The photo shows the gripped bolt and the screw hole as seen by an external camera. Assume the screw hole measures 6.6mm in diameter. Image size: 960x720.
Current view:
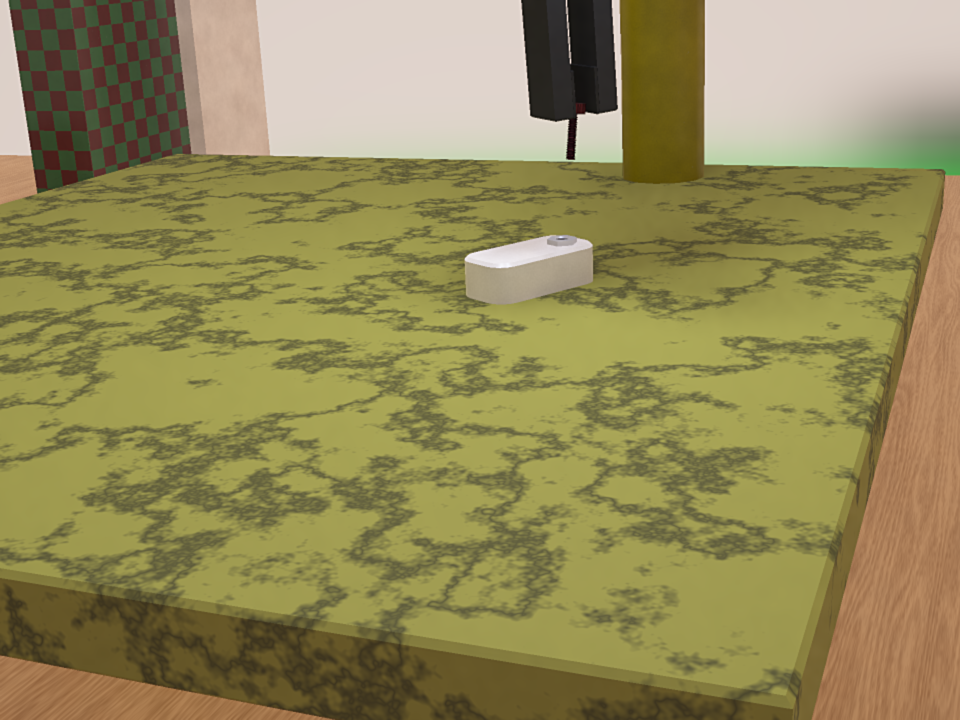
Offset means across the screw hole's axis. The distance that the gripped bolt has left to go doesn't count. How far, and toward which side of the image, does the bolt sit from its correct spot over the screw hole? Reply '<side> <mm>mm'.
right 5.2mm
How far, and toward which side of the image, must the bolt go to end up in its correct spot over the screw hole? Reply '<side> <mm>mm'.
left 5.2mm
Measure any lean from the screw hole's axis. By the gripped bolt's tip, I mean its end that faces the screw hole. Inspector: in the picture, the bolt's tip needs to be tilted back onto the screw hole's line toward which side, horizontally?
Right
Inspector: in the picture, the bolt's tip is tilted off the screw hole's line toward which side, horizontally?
Left
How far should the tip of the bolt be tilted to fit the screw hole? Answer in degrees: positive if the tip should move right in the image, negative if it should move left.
+5°
